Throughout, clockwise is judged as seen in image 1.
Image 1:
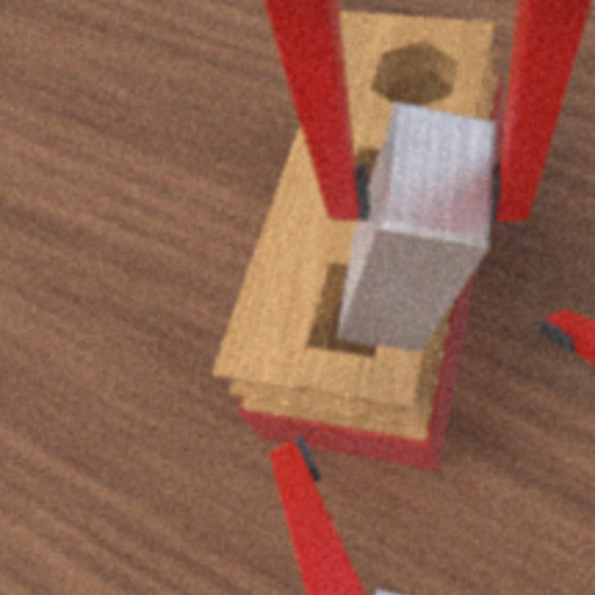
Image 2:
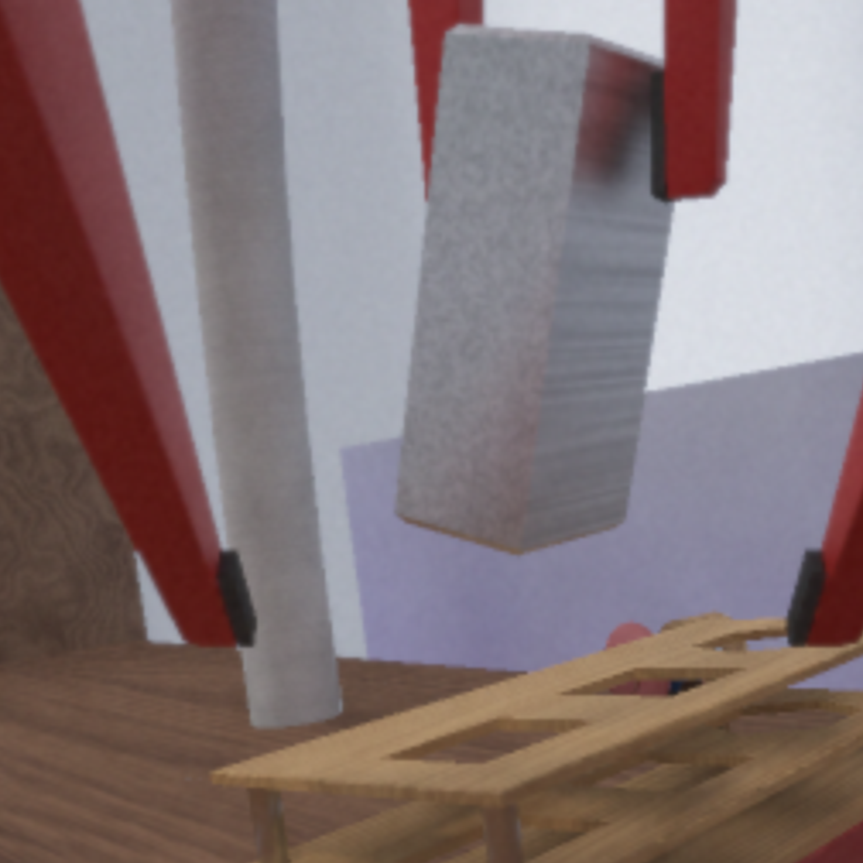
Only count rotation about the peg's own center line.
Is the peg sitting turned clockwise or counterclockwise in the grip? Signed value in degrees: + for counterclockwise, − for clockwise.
-5
